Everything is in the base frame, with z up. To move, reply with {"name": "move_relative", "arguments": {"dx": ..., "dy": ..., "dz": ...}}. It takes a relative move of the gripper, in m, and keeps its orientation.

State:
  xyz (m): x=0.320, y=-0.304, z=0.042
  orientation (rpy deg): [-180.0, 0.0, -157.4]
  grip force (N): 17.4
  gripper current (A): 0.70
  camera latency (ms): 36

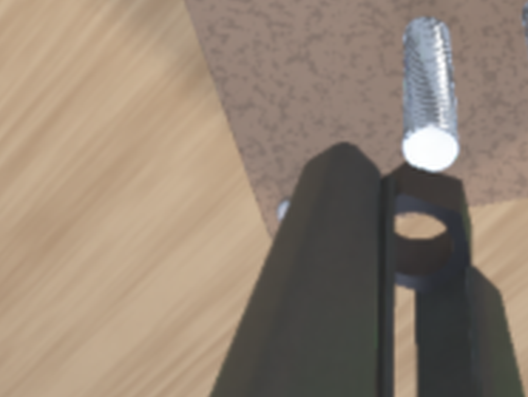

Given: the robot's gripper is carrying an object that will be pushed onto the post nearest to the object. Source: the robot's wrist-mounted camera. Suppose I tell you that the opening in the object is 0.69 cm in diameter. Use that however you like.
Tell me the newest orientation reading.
[-180.0, 0.0, -157.4]
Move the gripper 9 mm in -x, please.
{"name": "move_relative", "arguments": {"dx": -0.009, "dy": 0.000, "dz": 0.000}}
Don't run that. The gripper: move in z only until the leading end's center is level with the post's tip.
{"name": "move_relative", "arguments": {"dx": 0.000, "dy": 0.000, "dz": -0.011}}
